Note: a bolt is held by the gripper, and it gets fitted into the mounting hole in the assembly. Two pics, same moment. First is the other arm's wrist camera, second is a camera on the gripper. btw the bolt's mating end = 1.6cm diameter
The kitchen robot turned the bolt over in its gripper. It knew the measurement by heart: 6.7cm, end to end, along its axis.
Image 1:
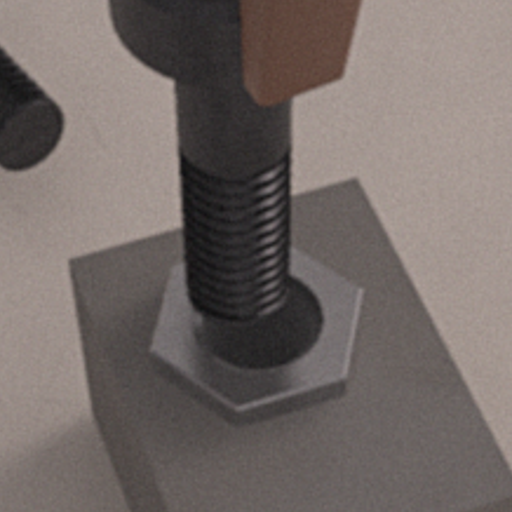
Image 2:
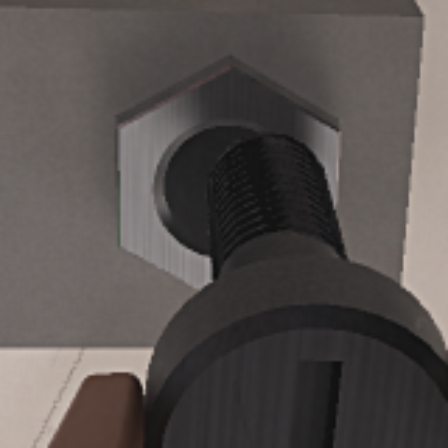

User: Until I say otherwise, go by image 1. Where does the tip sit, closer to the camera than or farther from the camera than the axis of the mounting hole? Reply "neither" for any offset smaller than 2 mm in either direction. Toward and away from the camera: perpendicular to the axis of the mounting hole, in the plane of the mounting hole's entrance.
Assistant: farther

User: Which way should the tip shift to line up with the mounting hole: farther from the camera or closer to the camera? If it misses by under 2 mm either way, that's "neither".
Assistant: closer

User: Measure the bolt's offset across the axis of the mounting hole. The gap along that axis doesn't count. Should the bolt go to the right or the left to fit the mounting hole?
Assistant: It should go to the right.

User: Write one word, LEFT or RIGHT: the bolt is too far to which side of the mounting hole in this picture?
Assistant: LEFT

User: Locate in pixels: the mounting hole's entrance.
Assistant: [257, 319]

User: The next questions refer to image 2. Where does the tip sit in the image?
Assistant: [266, 187]

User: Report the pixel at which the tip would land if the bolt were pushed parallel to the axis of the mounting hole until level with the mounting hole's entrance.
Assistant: [265, 181]

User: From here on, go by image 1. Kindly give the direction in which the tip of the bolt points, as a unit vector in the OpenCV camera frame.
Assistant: [0.00, 0.52, 0.85]

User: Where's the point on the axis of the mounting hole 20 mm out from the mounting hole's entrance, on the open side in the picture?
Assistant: [255, 228]

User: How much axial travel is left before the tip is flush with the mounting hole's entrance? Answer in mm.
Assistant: 1.9 mm

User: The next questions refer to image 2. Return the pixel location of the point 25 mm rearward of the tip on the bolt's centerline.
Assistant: [279, 267]

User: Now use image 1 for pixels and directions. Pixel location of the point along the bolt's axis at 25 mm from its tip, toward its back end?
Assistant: [235, 171]

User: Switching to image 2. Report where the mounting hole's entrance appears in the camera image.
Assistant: [228, 190]

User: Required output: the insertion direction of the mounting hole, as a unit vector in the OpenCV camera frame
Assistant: [-0.08, -0.48, 0.87]

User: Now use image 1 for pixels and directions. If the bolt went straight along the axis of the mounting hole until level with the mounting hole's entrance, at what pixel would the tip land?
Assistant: [238, 297]

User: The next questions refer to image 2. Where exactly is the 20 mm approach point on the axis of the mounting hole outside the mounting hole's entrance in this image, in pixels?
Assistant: [235, 251]

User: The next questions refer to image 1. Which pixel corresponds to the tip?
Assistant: [237, 288]
